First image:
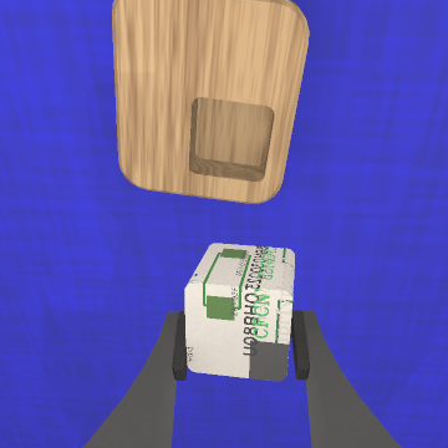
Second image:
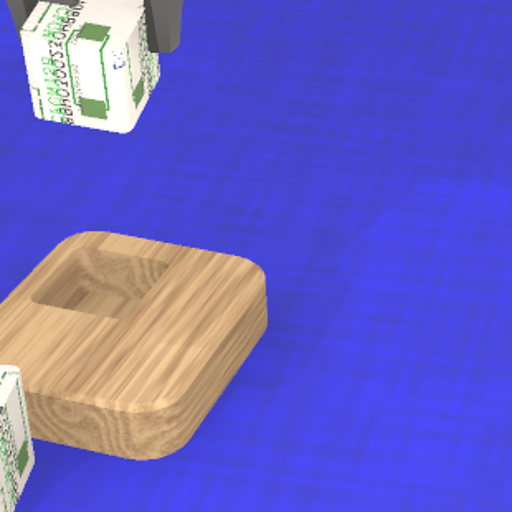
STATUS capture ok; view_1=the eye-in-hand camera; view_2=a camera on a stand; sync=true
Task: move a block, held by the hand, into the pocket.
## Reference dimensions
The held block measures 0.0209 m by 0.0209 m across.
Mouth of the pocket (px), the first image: (229, 141)
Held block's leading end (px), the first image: (249, 285)
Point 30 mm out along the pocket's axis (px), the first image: (217, 191)
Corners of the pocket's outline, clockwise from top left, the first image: (192, 95), (275, 107), (263, 183), (188, 172)
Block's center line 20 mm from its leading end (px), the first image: (237, 330)
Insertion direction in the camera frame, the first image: [0.06, -0.54, 0.84]
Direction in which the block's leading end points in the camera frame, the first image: [0.14, -0.35, 0.93]
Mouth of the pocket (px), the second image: (100, 281)
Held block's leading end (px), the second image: (98, 93)
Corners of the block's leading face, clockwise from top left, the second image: (68, 55), (162, 71), (129, 134), (31, 117)
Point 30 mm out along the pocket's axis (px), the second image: (84, 154)
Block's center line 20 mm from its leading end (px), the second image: (87, 17)
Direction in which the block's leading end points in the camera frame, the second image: [-0.07, 0.70, 0.71]
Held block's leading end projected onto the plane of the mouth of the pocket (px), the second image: (112, 213)
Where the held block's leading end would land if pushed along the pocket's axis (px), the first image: (254, 223)
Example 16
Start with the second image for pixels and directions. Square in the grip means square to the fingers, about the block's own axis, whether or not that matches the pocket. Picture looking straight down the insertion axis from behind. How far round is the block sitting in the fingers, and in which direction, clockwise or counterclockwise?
2° clockwise
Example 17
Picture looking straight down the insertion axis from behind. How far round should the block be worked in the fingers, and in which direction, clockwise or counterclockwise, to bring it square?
2° counterclockwise
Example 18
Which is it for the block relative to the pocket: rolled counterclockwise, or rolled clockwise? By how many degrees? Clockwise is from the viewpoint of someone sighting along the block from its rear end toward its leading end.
Counterclockwise, 7 degrees
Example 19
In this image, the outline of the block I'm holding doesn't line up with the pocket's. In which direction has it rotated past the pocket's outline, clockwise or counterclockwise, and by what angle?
Counterclockwise, 7°.
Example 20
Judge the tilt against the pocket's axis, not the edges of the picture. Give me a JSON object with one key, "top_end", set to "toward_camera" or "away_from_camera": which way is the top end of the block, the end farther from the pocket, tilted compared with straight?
{"top_end": "toward_camera"}
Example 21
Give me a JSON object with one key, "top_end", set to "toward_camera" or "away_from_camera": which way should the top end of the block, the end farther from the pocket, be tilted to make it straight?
{"top_end": "away_from_camera"}
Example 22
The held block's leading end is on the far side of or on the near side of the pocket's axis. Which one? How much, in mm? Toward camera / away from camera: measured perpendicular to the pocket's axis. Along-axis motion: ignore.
Far side, 26 mm
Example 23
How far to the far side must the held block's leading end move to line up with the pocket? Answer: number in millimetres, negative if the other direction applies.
-26
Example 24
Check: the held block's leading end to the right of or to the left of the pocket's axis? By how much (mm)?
Right, 4 mm
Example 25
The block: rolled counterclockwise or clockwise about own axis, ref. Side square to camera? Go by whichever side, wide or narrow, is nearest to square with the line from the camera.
Clockwise
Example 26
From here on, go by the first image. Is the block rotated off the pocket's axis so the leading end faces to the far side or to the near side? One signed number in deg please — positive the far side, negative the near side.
11
